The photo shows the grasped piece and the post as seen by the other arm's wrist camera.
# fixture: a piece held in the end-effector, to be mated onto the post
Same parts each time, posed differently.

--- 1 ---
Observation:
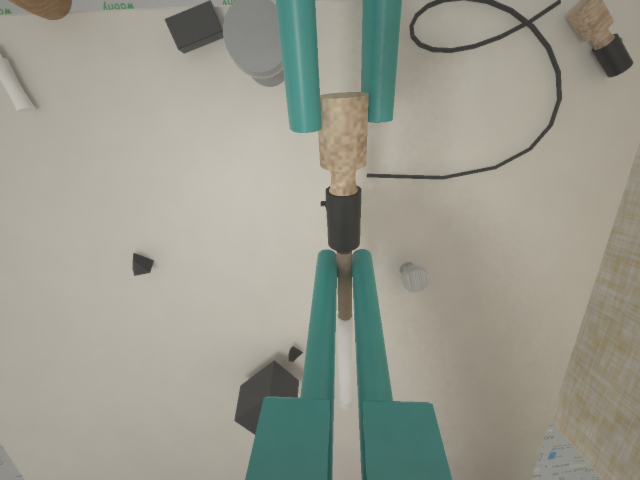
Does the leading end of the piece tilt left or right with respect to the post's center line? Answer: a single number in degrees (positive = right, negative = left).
0
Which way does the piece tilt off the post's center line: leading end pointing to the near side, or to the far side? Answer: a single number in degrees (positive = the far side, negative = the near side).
0
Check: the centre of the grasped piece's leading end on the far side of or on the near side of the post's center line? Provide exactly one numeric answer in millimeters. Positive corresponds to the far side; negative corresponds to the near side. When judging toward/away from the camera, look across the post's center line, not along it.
+0.1

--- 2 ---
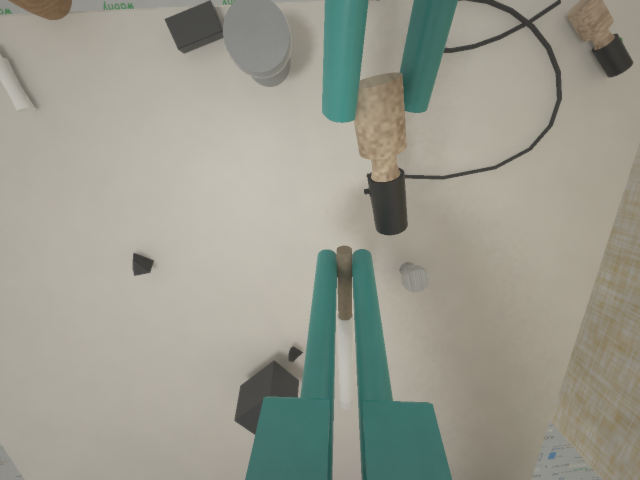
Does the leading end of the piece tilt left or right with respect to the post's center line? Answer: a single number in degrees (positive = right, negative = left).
+10
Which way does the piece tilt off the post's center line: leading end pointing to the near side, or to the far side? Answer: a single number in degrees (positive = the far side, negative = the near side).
+6
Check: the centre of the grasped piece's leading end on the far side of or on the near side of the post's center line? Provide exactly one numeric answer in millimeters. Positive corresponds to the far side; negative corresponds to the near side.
+10.4

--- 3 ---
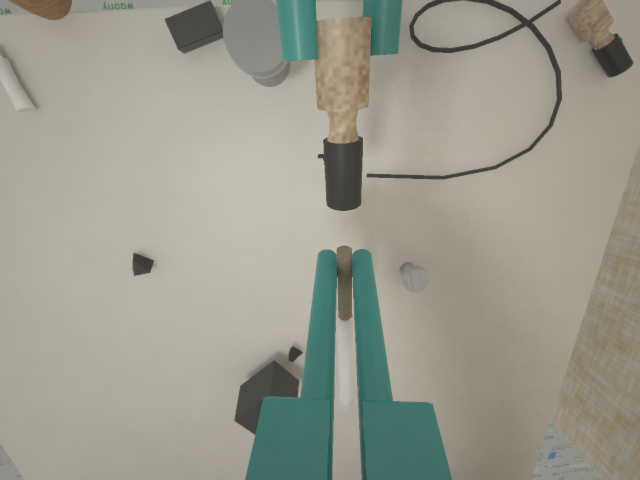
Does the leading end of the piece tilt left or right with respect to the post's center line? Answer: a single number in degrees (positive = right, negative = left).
0
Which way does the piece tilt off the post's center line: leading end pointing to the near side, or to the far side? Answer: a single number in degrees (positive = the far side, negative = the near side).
0
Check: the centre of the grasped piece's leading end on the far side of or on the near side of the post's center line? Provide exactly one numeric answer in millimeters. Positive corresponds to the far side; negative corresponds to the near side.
0.0

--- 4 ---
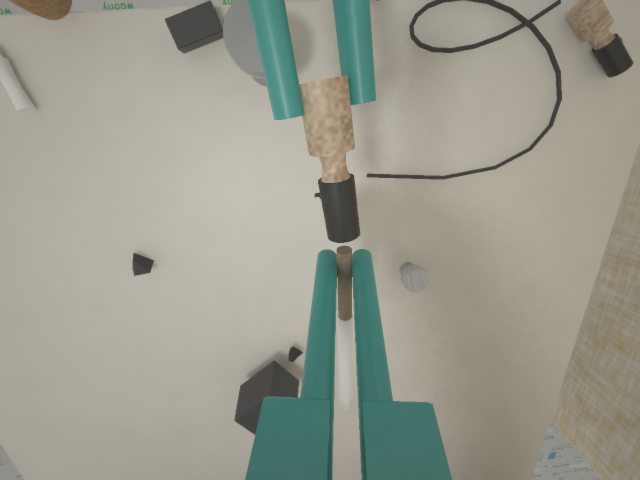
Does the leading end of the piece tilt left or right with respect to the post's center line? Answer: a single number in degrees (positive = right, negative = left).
+7
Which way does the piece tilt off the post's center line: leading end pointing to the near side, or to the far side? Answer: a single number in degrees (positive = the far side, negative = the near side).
-5
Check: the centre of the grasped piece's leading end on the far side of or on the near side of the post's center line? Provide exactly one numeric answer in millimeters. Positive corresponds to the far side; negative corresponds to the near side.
-1.3

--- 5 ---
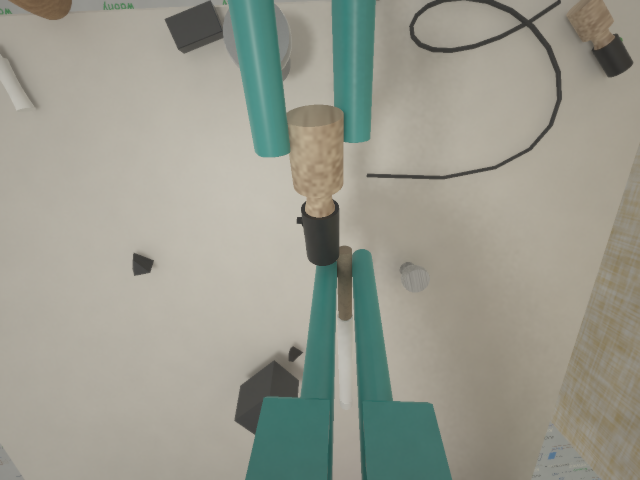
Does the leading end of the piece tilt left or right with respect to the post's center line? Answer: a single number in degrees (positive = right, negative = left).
0
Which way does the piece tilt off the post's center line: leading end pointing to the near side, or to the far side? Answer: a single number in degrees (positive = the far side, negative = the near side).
+11
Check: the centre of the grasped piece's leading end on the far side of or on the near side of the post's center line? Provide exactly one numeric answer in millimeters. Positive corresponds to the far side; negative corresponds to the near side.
-5.9

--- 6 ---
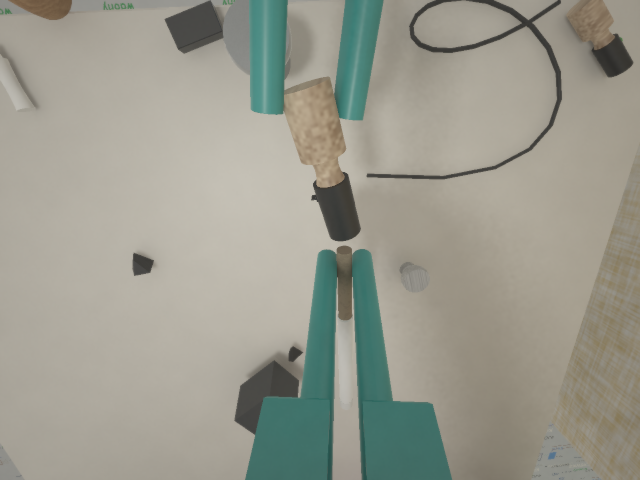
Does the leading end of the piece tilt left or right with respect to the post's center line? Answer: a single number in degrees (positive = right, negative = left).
+12
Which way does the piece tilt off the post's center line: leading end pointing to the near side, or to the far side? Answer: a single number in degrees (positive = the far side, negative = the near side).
+4
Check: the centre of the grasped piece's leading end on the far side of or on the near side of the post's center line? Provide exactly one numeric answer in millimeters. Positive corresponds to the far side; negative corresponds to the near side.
+1.9

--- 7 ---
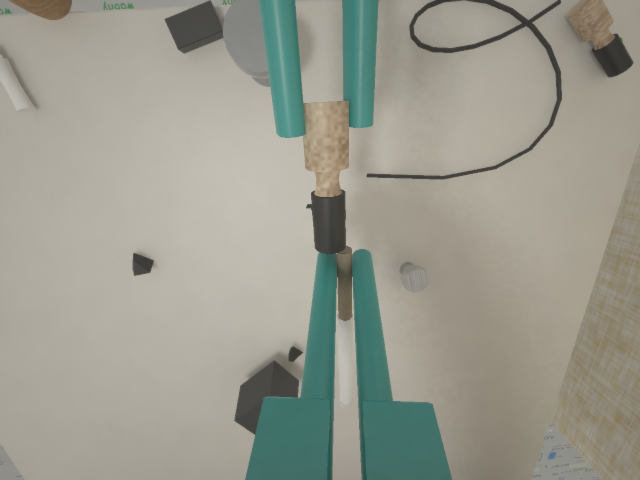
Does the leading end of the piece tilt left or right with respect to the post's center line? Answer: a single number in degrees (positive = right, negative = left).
0
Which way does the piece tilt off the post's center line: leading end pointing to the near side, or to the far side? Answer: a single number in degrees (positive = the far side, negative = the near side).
-6
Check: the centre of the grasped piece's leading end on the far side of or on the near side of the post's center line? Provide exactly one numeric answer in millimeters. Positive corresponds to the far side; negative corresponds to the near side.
+1.4

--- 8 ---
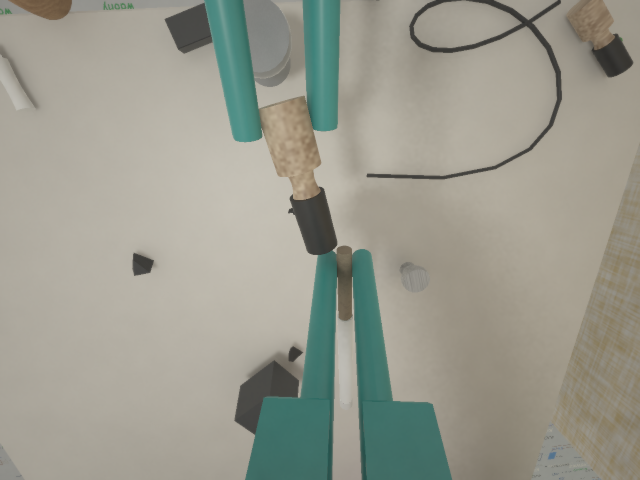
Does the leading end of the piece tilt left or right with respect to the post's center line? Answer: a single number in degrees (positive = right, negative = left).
+11
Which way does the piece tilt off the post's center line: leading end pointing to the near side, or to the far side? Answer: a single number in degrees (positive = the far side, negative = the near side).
-2
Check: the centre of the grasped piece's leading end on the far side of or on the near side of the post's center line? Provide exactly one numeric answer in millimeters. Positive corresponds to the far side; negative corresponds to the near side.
-1.8
